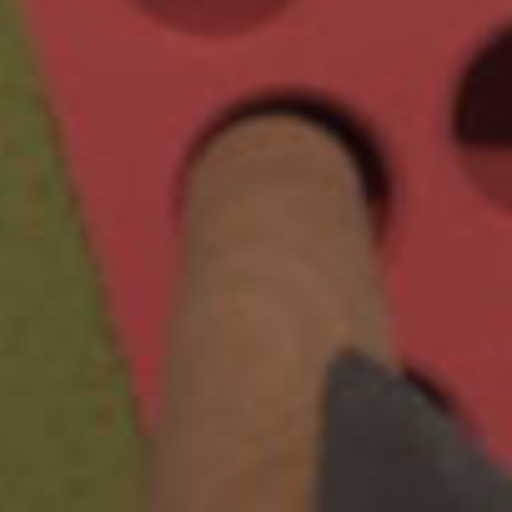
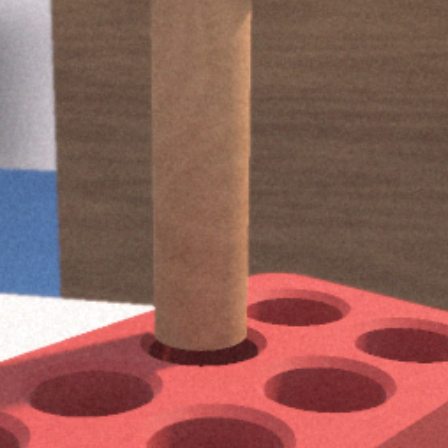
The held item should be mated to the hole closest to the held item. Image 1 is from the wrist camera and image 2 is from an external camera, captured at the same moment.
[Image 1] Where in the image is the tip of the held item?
(274, 205)
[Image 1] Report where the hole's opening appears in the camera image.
(290, 204)
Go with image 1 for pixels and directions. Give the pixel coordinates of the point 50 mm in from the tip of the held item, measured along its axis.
(280, 370)
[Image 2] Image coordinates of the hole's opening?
(203, 341)
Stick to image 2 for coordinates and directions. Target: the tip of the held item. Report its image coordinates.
(200, 333)
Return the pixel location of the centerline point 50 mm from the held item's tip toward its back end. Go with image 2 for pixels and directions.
(200, 120)
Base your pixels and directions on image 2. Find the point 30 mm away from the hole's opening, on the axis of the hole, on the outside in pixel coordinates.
(203, 216)
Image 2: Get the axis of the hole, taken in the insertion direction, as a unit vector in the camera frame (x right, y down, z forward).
[0.00, 0.97, 0.23]
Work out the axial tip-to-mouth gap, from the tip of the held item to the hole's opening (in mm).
1.4 mm
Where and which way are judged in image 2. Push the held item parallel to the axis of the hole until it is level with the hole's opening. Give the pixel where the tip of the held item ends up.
(200, 338)
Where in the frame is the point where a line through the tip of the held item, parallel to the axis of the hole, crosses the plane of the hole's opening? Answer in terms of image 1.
(274, 201)
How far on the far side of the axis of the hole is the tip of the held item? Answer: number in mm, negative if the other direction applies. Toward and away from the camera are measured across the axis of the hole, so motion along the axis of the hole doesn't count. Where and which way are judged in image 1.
-0.4
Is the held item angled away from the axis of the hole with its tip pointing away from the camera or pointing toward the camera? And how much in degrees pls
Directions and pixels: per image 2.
0°
